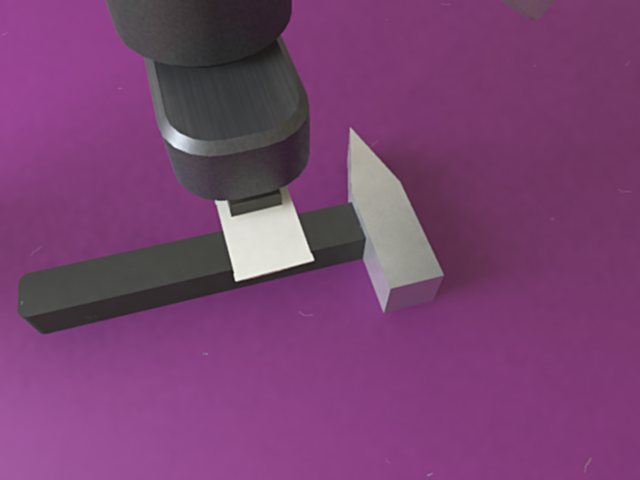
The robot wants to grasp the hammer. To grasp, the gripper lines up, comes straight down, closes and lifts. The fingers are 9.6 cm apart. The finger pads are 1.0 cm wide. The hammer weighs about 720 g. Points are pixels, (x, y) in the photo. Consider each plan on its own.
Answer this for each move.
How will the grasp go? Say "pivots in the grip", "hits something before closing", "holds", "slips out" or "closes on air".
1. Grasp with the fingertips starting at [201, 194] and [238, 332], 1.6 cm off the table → pivots in the grip
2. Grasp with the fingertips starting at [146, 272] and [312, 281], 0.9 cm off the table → hits something before closing
